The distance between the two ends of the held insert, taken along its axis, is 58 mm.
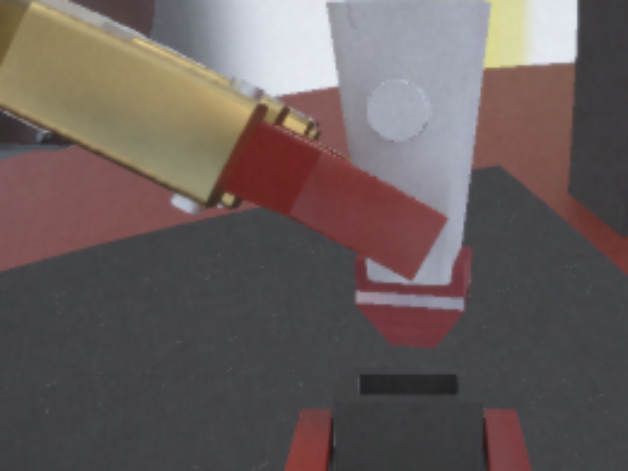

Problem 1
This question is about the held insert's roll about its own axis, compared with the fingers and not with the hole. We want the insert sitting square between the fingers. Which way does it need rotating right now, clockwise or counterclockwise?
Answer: It needs rotating counterclockwise, by 12°.

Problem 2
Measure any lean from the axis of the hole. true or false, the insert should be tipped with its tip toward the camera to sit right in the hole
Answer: true

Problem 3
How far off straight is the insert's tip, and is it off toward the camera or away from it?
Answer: 8°, away from the camera

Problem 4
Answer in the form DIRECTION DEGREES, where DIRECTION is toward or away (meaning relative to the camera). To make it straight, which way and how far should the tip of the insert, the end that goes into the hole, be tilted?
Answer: toward 8

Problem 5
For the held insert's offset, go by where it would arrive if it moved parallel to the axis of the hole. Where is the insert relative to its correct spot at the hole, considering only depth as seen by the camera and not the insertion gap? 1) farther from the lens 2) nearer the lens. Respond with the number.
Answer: 2

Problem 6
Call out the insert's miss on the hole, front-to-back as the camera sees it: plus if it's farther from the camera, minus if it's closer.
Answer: -10.1 mm

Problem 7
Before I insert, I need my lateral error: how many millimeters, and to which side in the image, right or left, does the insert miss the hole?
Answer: 1.3 mm, right

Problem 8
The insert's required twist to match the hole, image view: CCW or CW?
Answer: CCW

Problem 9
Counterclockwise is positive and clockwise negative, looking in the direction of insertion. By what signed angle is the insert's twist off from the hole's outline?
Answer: -12°
